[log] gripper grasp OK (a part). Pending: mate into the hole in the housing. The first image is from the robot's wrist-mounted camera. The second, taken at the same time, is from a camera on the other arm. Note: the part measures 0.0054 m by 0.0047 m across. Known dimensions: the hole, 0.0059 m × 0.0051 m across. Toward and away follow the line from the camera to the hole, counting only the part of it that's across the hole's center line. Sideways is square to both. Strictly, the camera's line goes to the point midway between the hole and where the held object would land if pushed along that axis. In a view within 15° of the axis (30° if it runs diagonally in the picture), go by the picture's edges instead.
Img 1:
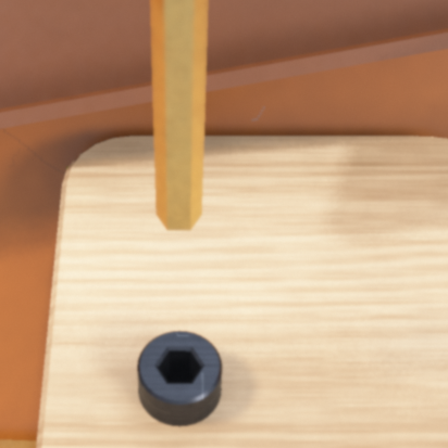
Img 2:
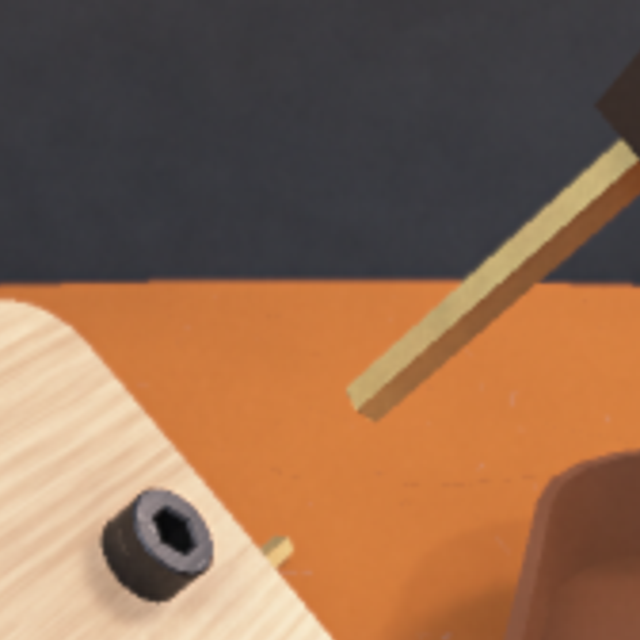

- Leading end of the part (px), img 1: (178, 216)
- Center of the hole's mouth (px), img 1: (179, 365)
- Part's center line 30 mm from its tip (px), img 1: (179, 26)
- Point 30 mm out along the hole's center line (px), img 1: (178, 229)
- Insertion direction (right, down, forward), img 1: [0.00, 0.65, 0.76]
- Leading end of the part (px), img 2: (364, 403)
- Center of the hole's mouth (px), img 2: (175, 530)
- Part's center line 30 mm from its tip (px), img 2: (573, 217)
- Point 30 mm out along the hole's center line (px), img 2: (352, 382)
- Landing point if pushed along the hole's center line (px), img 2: (189, 546)
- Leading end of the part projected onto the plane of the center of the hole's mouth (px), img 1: (179, 350)

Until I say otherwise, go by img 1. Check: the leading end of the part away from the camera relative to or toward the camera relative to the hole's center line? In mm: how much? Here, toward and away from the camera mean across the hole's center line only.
Away, 2.4 mm

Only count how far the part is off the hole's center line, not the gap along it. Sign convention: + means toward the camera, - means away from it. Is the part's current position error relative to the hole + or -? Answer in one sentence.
The error is -.

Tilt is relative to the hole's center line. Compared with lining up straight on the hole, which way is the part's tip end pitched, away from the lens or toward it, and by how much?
Away from the lens, 2°

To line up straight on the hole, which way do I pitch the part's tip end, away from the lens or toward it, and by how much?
Toward the lens, 2°

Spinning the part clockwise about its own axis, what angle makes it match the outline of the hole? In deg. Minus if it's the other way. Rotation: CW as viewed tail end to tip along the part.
0
